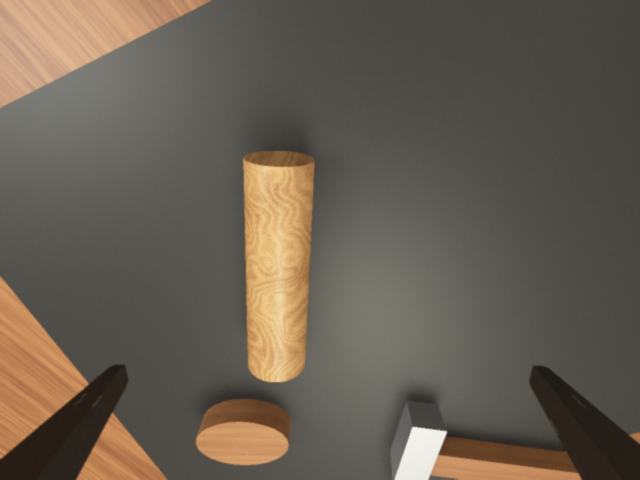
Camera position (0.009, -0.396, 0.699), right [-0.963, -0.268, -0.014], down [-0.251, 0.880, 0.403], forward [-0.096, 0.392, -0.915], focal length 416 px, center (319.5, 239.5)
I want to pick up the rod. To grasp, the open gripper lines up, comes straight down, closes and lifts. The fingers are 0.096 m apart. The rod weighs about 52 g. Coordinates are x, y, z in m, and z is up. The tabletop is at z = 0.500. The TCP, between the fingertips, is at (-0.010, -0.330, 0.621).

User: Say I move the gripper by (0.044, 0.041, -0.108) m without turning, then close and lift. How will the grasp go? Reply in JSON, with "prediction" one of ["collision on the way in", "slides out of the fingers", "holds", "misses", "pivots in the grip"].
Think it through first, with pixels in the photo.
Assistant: Open fingertips: (125, 265) and (315, 265)
Their height above the table: 0.013 m
Way in: clear.
The fingers overlap it by 0.018 m from their tips.
Width at the pads: 0.030 m
Once gripped, the pads press on it head-on.
Weight: about 52 g
Center of mass: (277, 271), 0.002 m horizontally from the middle of where it's gripped
The pads can hold that.
Answer: {"prediction": "holds"}

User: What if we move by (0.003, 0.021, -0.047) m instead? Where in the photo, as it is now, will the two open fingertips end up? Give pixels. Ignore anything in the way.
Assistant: (171, 323) and (437, 323)

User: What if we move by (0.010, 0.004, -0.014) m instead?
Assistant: (109, 338) and (466, 339)
